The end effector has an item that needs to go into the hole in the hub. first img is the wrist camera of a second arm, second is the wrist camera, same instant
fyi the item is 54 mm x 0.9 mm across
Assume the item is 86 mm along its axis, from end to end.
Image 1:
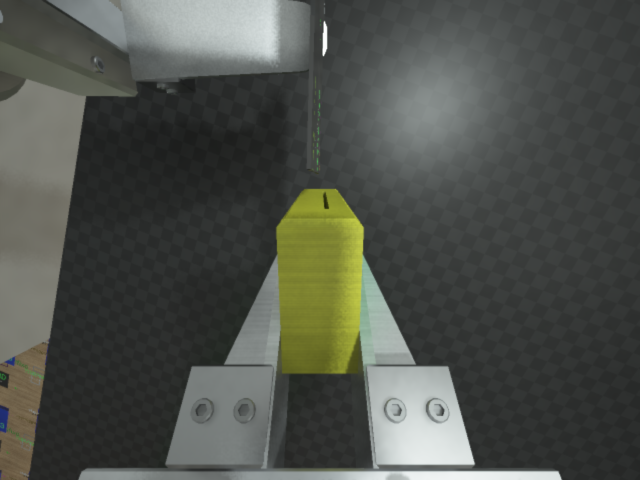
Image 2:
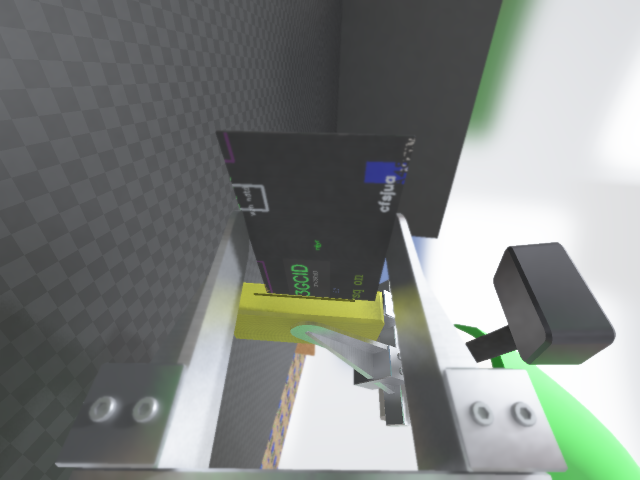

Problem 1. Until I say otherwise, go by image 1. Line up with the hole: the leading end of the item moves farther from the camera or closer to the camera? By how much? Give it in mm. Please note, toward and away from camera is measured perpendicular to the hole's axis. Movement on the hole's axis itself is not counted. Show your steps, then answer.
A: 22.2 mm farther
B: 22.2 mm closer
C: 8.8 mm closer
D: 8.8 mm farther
Image 1: tip at (314, 172), hole at (325, 197)
Image 2: tip at (320, 296), hole at (303, 297)
Let g be the gap along the axis, d the offset away from image 1's camera, and s the offset to the right in image 1
s ≈ -3.5 mm
In image 1 it looks 7.9 mm out along the axis: 0.99 g + 0.11 d = 7.9
In image 2 it looks 8.2 mm across the axis (right is positive): -0.99 d + 0.15 s = 8.2
Solving: g = 9.0 mm, d = -8.8 mm
Answer: D

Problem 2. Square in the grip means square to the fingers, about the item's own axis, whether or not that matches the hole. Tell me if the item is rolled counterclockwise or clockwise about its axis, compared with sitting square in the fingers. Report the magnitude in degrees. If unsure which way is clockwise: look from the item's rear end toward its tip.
5° clockwise

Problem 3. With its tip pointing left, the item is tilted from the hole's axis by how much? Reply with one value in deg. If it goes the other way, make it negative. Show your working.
Tip at (314, 172)
30 mm back along its center line: (317, 68)
If it were straight, that would be at (314, 66)
The difference has a component of 3.5 px right
At about 3.42 px/mm, that's 3.5 / 3.42 = 1.0 mm
Its rear end leans asin(1.0 / 30) = 2° that way, so its tip points left
Answer: 2

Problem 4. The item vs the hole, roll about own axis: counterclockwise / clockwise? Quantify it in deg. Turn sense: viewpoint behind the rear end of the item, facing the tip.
2° clockwise

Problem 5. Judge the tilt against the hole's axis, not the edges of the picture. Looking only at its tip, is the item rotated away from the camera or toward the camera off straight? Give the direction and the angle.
Toward the camera, 3°

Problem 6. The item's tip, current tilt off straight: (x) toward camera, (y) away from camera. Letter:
x
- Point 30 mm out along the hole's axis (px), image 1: (325, 106)
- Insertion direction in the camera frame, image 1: [0.00, 0.97, 0.26]
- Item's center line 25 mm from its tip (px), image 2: (318, 267)
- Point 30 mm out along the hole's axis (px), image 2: (301, 265)
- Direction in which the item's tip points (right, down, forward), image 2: [0.02, 0.66, 0.75]
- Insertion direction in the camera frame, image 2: [-0.02, 0.63, 0.77]
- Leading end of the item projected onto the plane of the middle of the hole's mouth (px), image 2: (319, 304)
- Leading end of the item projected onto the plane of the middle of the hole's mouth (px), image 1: (314, 200)

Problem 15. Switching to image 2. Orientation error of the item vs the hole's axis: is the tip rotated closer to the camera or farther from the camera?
Closer

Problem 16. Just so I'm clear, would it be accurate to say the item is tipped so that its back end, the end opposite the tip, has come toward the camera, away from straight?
No

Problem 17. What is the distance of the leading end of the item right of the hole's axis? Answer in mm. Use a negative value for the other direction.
8.5

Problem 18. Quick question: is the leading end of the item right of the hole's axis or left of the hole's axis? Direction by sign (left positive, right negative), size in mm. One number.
-8.5
